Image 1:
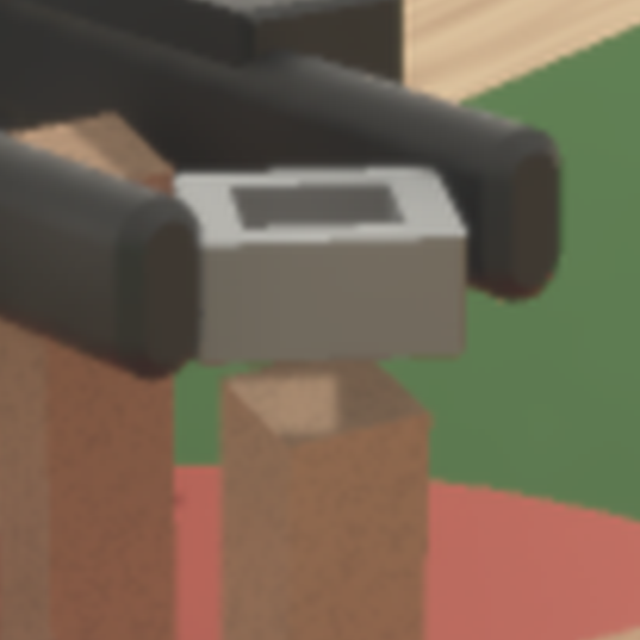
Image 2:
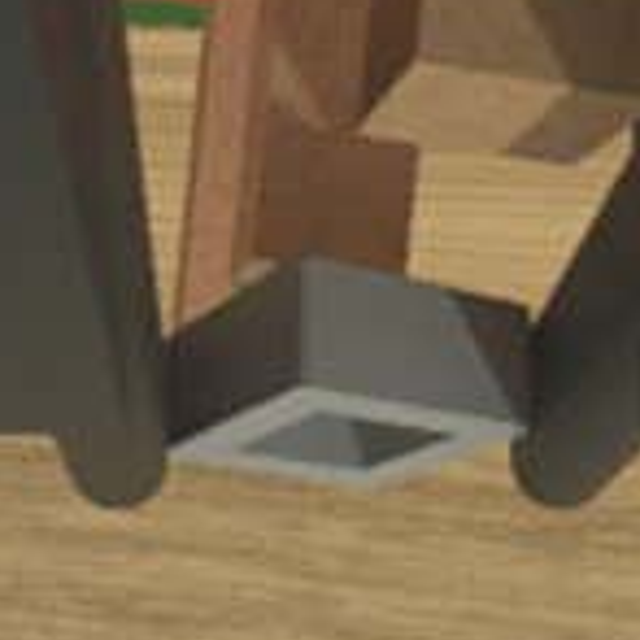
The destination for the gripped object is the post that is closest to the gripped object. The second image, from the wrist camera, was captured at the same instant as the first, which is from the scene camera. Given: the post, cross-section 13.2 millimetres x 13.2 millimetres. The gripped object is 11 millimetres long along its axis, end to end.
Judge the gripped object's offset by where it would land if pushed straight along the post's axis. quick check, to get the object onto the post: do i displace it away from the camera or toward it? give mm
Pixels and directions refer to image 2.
away from the camera, 4.7 mm

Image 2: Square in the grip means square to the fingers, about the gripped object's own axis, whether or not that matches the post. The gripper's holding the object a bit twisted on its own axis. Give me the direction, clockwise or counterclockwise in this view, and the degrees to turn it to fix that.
Counterclockwise, 30°

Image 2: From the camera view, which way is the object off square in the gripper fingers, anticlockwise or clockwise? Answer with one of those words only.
clockwise

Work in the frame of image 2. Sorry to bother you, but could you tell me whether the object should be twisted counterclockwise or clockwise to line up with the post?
Counterclockwise

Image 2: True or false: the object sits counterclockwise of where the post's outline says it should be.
False.

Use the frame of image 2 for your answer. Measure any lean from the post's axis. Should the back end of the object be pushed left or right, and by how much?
Left, 6°

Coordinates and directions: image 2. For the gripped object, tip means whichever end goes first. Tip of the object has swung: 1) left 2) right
1

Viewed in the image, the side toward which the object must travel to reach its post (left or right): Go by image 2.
Left

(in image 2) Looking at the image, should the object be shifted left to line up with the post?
Yes

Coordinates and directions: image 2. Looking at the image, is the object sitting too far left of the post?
No

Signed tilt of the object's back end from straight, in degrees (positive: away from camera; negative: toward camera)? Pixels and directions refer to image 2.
-10°

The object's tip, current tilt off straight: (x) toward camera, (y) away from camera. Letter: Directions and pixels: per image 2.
y

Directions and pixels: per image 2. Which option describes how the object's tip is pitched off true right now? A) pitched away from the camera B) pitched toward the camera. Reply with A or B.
A
